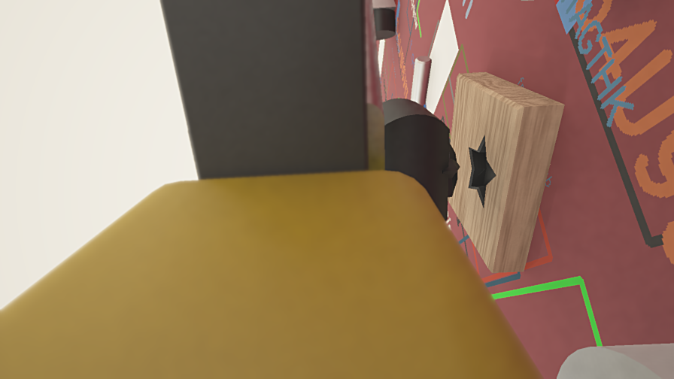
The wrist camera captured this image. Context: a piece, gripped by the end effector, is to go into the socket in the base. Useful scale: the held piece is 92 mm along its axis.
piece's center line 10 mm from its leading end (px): (431, 169)
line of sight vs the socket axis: 69°
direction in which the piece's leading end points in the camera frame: [0.99, -0.14, 0.01]
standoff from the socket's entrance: 10 mm
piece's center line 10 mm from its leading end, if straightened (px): (430, 167)
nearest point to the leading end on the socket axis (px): (455, 172)
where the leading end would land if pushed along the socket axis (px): (479, 164)

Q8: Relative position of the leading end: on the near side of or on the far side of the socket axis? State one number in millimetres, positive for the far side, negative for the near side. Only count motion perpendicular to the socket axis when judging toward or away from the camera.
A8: 0

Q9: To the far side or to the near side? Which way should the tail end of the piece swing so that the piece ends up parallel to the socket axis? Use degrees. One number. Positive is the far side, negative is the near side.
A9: 2

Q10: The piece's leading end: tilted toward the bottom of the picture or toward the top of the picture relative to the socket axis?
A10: up

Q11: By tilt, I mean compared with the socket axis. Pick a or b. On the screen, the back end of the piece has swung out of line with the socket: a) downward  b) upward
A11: a
